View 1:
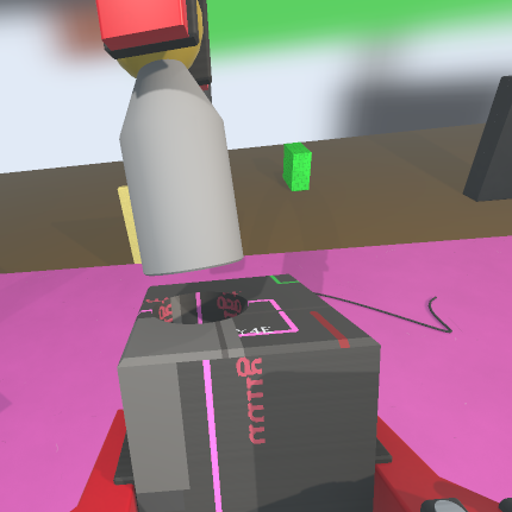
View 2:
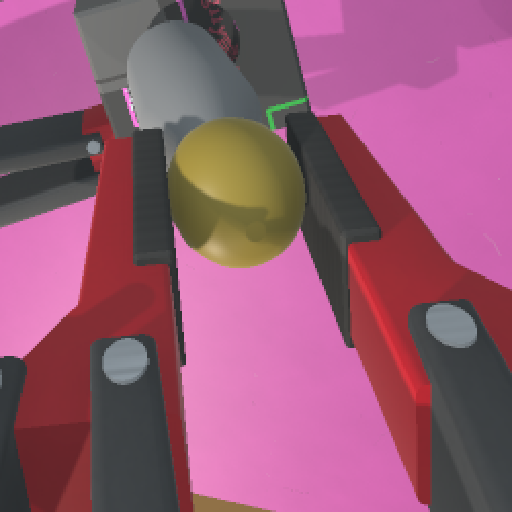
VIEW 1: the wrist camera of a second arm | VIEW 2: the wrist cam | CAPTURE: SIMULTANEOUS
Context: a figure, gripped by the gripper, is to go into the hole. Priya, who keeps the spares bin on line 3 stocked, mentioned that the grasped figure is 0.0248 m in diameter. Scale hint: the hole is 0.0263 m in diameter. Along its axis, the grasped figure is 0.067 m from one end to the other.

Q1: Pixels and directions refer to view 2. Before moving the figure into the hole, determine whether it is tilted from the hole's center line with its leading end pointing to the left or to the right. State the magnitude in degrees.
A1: left, 7.0 deg

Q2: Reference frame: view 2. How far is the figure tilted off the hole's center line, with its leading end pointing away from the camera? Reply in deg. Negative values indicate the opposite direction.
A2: 4.9

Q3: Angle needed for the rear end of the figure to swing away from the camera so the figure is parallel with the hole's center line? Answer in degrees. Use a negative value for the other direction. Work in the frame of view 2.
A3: 4.9
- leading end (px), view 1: [193, 266]
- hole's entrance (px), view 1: [199, 305]
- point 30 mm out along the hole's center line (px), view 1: [190, 192]
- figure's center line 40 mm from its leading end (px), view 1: [166, 99]
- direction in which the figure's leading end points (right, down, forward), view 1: [0.16, 0.98, 0.11]
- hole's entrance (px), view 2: [192, 44]
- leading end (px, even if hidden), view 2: [174, 67]
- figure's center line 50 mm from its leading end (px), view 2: [225, 170]
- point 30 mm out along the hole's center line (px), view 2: [205, 100]
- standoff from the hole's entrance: 12.2 mm
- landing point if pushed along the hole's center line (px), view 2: [171, 46]
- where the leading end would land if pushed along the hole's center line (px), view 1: [197, 313]

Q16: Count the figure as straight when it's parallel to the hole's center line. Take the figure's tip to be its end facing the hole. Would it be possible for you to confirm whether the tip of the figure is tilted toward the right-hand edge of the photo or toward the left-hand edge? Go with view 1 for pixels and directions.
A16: It is tilted toward the right-hand edge.

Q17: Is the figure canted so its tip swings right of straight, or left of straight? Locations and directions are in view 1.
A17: Right
